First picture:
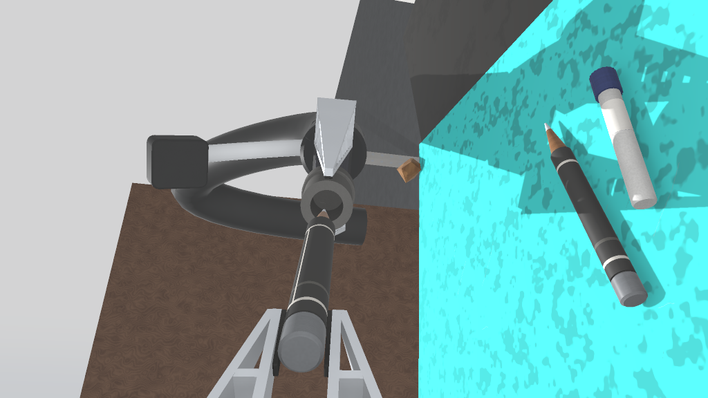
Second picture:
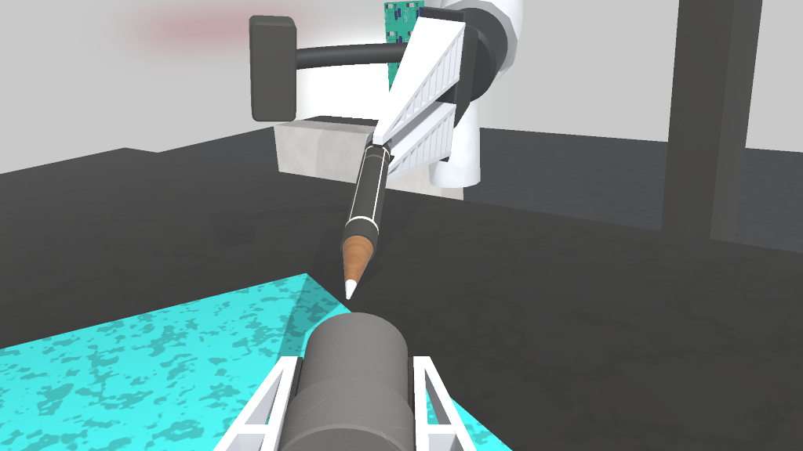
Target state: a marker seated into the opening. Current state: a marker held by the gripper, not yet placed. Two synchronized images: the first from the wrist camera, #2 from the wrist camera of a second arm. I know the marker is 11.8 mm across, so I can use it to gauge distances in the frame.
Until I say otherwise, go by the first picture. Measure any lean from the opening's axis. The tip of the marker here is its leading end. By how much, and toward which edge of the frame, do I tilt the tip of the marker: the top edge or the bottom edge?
2° toward the bottom edge

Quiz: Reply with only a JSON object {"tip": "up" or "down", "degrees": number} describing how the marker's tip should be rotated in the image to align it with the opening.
{"tip": "down", "degrees": 2}

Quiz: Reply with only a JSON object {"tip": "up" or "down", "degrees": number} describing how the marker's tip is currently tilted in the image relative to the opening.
{"tip": "up", "degrees": 2}

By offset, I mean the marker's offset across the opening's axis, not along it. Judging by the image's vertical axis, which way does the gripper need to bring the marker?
Down

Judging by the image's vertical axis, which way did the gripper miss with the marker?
Up

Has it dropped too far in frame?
No
